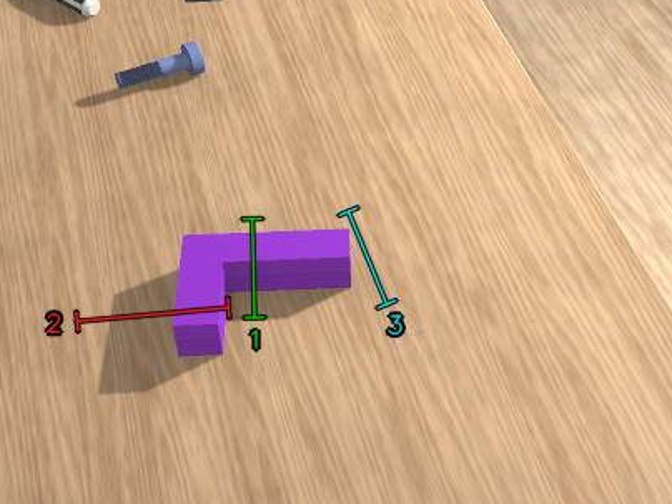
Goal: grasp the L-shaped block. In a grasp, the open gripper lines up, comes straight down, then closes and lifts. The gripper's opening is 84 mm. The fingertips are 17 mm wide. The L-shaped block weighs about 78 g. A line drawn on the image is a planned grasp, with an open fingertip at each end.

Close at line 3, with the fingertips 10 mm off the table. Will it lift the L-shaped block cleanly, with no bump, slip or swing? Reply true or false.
false
